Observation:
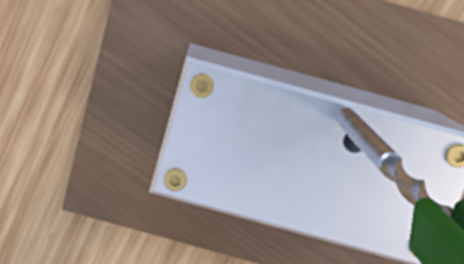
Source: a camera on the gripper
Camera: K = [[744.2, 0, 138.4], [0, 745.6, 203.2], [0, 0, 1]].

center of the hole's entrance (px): (355, 141)
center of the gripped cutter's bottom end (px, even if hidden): (345, 116)
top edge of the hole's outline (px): (356, 129)
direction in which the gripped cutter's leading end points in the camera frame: [-0.02, -0.39, 0.92]
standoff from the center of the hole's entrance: 3.3 mm
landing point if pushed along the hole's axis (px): (342, 114)
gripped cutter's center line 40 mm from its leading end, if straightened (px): (383, 153)

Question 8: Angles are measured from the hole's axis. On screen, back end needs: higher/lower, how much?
Higher, 7°

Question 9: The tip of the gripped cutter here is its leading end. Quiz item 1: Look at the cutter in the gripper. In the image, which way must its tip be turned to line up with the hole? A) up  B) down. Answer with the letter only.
B

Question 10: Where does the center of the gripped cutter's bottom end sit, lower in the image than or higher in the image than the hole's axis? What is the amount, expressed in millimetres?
higher, 6.5 mm
